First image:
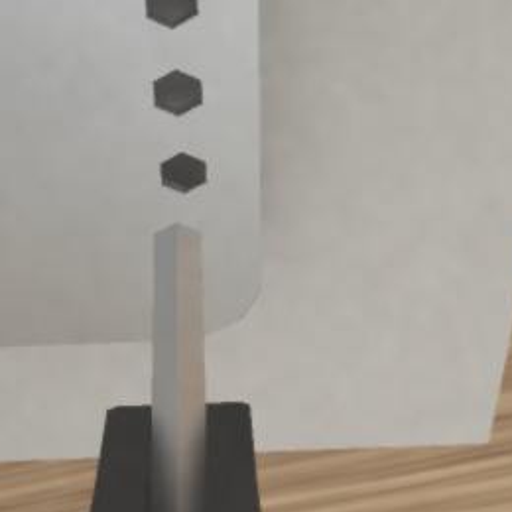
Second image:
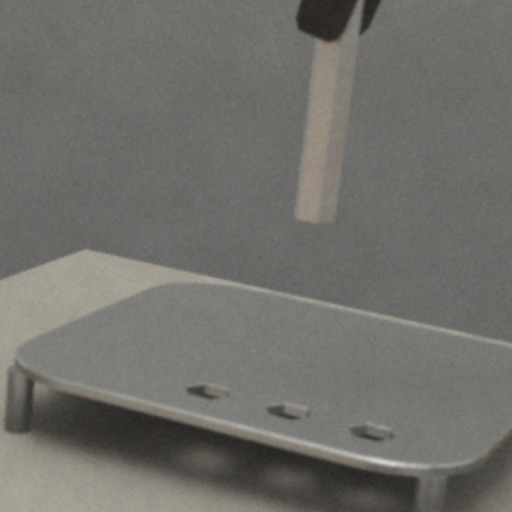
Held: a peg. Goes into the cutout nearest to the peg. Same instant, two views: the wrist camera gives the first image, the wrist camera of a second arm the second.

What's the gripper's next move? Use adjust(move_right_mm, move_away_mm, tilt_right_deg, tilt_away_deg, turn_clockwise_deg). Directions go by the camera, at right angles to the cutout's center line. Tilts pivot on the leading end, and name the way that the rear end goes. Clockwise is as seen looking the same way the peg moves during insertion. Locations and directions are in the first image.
adjust(-0.2, 0.2, 0, 0, 0)
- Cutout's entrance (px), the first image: x=177, y=93
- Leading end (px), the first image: x=178, y=242
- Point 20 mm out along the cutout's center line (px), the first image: x=177, y=175
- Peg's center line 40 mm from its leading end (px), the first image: x=179, y=475
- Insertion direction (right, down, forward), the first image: [-0.02, -0.75, 0.66]
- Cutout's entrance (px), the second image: x=288, y=411
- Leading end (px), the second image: x=314, y=218
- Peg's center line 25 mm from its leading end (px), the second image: x=332, y=70
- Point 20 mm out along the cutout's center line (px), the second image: x=302, y=302
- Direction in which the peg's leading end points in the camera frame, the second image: [-0.09, 0.94, 0.34]
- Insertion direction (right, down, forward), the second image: [-0.10, 0.94, 0.33]
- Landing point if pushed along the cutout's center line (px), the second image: x=288, y=411
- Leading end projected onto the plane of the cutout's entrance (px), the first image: x=178, y=92
